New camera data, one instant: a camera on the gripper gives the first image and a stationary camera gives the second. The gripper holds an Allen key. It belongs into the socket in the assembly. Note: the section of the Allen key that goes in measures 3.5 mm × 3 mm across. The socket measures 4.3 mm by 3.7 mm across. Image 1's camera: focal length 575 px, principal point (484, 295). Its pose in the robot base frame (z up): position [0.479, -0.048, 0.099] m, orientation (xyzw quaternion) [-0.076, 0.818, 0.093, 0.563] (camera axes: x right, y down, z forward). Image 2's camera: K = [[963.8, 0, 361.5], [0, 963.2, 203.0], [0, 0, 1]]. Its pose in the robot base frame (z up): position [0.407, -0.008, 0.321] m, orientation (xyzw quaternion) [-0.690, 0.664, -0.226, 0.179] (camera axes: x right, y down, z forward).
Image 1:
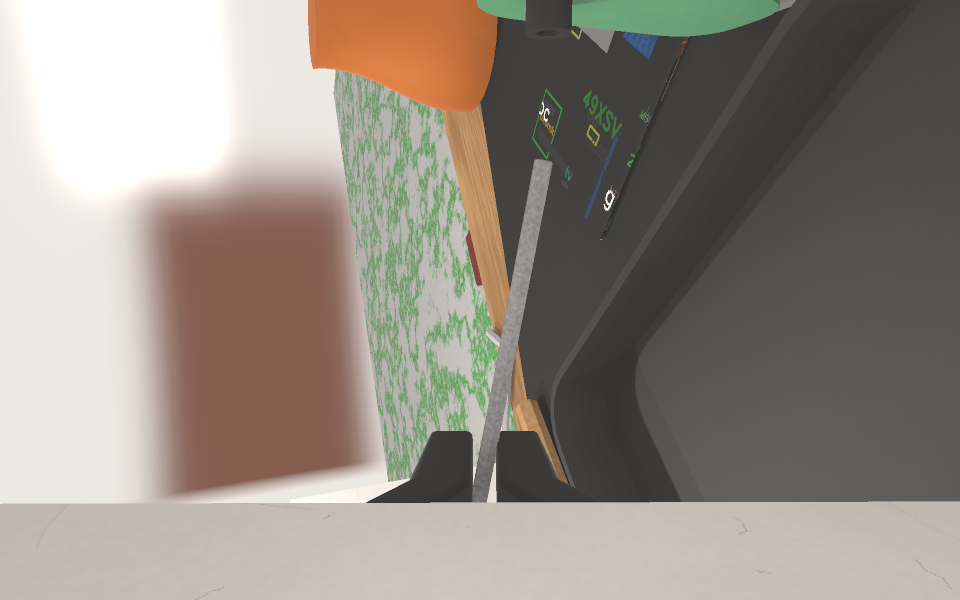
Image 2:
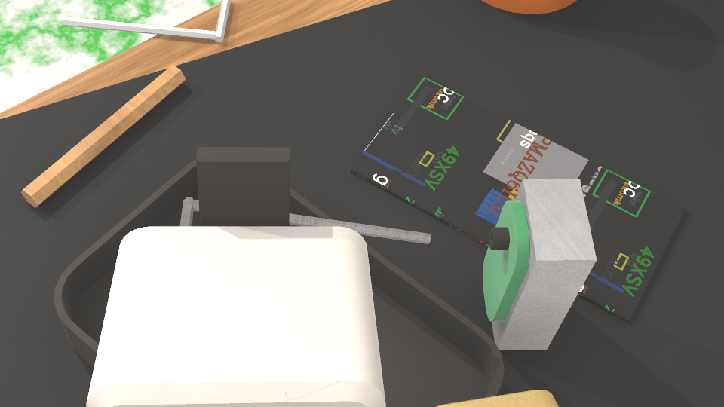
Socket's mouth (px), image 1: (548, 33)
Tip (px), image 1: (543, 160)
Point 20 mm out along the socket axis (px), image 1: (546, 156)
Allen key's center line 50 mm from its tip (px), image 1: (492, 429)
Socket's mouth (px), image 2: (491, 238)
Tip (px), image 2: (429, 239)
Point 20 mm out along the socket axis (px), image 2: (431, 238)
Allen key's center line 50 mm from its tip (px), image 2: (278, 217)
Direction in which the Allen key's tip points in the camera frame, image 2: [0.97, 0.14, 0.19]
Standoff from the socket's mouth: 21 mm
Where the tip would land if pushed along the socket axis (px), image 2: (492, 238)
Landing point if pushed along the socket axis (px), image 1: (545, 32)

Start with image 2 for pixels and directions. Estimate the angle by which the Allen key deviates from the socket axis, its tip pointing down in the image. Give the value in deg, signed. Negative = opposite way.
8.0

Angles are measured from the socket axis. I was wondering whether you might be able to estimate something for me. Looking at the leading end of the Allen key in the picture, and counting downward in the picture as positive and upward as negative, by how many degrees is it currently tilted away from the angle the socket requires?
+8.0°

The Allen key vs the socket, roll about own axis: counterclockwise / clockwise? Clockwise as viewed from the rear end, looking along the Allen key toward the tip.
Counterclockwise

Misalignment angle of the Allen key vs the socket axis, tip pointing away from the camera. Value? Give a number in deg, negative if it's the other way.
6.3

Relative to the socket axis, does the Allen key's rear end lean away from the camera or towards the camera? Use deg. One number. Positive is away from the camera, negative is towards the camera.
-6.3

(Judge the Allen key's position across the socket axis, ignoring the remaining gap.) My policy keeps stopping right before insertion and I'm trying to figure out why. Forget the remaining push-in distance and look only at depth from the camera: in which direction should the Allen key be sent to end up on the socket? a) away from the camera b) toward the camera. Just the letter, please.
a

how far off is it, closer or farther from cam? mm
closer, 1 mm

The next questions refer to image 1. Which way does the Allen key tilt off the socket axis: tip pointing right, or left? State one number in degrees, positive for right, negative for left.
10.1

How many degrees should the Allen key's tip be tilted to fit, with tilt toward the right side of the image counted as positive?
-10.1°
